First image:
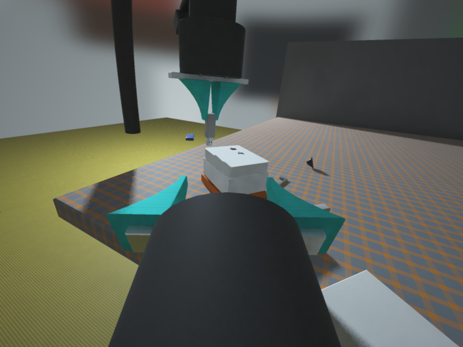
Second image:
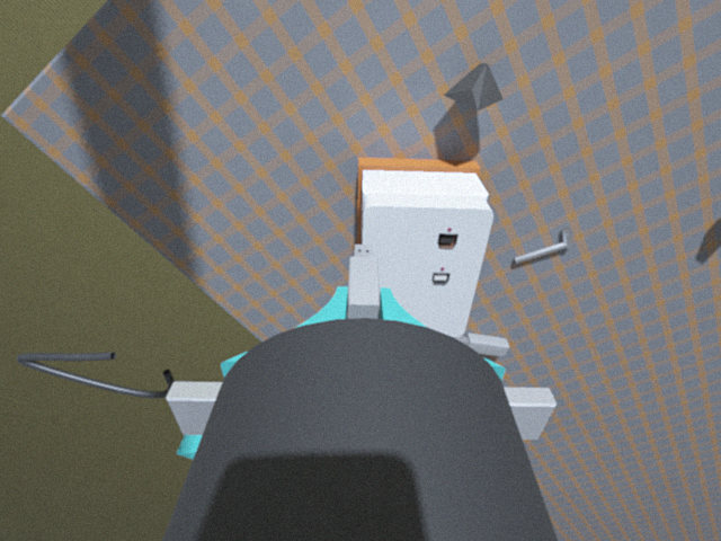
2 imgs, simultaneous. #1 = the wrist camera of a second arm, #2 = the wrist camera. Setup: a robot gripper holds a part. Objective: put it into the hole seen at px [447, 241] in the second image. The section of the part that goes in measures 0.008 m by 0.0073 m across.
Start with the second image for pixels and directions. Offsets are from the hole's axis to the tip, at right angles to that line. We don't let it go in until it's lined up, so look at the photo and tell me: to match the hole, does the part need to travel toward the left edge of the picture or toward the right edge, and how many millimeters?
Toward the right edge, 40 mm

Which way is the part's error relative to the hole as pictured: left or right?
Left

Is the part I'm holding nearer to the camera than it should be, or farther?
It's nearer than it should be.

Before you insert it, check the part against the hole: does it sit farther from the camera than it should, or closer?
Closer

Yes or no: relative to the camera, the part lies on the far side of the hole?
No
